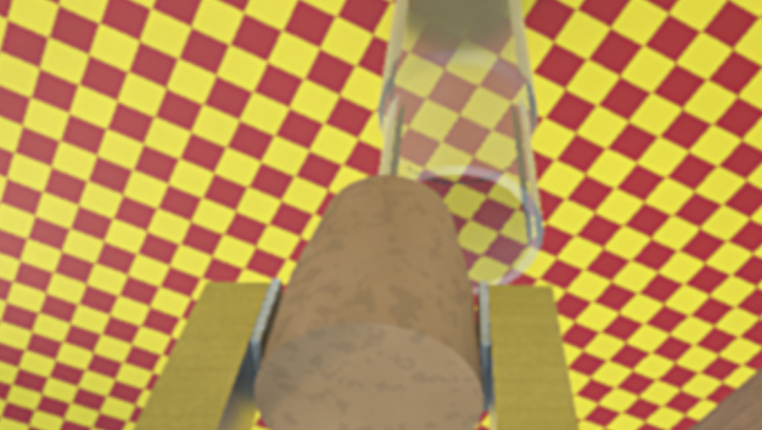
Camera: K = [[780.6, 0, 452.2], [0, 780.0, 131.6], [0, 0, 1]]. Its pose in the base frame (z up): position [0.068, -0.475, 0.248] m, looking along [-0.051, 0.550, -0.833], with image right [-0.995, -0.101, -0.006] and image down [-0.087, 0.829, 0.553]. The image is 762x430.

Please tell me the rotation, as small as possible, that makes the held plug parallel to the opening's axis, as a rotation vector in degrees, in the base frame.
[0, 0, 0]
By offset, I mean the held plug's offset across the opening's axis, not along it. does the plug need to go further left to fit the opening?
no
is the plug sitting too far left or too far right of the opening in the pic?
too far left
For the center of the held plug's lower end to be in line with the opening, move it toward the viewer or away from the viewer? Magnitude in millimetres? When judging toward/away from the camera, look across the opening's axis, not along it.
Away, 14 mm
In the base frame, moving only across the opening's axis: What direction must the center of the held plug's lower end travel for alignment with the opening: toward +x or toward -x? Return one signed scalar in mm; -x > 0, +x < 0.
14
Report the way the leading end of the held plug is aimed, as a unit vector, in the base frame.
[0.00, 0.00, -1.00]
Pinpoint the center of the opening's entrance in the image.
[457, 234]
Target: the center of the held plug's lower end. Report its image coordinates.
[389, 225]
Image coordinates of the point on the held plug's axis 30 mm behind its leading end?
[374, 352]
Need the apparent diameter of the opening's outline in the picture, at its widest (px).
150 px
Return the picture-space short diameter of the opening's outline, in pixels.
114 px
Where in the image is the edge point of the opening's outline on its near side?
[462, 174]
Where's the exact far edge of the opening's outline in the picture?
[452, 288]
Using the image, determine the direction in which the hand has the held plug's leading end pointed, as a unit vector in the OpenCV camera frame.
[0.01, -0.55, 0.83]
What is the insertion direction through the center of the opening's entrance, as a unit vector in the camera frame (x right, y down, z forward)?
[0.01, -0.55, 0.83]
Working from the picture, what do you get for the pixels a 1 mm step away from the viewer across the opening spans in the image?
3.6
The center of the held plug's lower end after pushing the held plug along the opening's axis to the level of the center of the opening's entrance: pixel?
[394, 179]
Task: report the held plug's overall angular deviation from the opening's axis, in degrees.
0°
